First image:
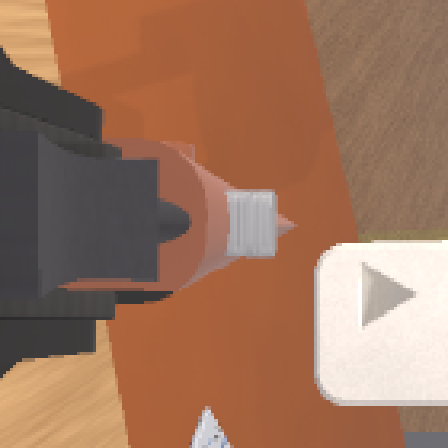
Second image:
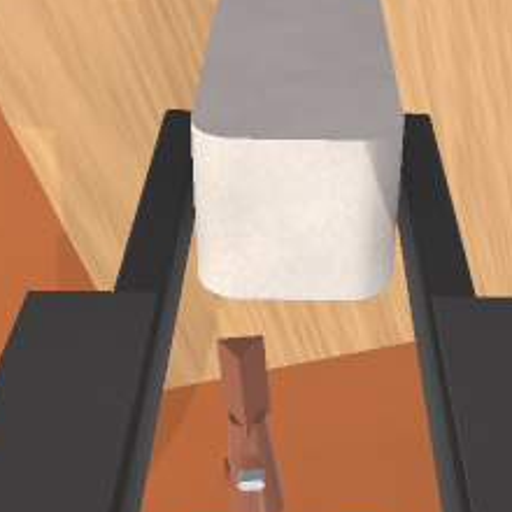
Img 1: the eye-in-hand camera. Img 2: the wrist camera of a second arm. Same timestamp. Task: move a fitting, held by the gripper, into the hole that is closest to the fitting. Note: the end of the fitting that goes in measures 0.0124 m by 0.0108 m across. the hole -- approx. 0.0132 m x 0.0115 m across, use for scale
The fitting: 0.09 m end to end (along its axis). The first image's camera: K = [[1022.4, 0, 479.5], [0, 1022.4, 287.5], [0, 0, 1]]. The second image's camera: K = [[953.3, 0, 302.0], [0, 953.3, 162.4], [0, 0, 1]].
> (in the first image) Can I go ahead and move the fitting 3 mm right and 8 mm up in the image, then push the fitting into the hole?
Not yet. That move goes the wrong way. Tilt the fitting's tail end 8 degrees left and 5 degrees up in the image, pivoting on its tip. Roll it 2 degrees counterclockwise, as seen from its tail end. Move the fitting 3 mm right and 8 mm down in the image. Then push it straight in.
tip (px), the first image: (247, 224)
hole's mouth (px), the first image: (378, 295)
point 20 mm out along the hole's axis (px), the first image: (352, 292)
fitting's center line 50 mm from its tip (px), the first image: (120, 220)
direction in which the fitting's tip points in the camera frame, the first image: [0.01, -0.05, 1.00]
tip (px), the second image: (239, 344)
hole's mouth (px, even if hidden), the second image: (270, 129)
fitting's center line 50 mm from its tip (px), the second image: (256, 496)
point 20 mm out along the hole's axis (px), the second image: (270, 204)
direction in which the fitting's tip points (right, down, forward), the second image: [-0.07, -0.93, -0.37]
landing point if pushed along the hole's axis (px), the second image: (234, 122)
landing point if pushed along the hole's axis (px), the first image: (364, 254)
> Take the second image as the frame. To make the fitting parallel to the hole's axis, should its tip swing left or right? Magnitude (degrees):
right, 5 degrees
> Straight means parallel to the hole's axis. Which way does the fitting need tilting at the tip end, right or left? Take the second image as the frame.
Right
